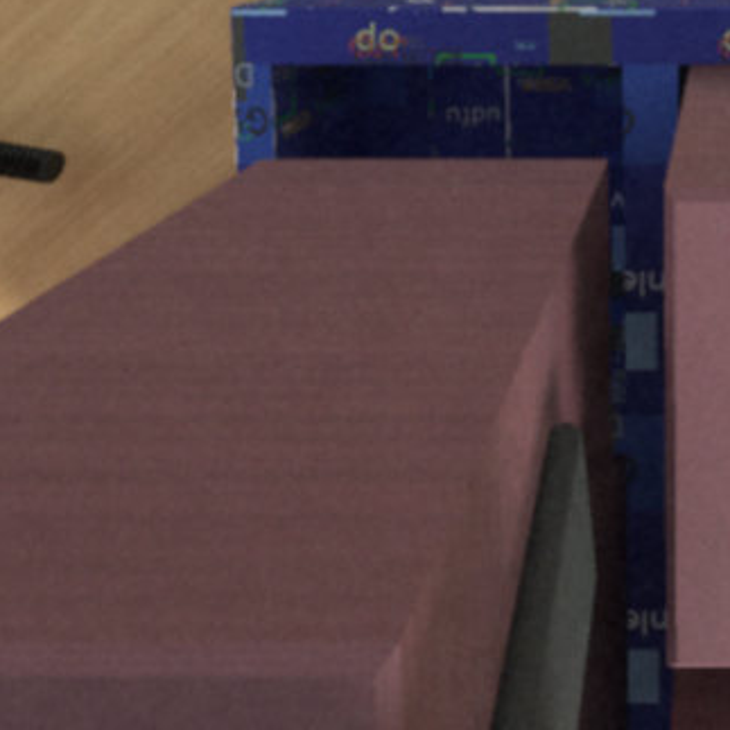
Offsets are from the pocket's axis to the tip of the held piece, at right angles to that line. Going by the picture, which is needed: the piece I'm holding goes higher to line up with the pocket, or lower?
higher
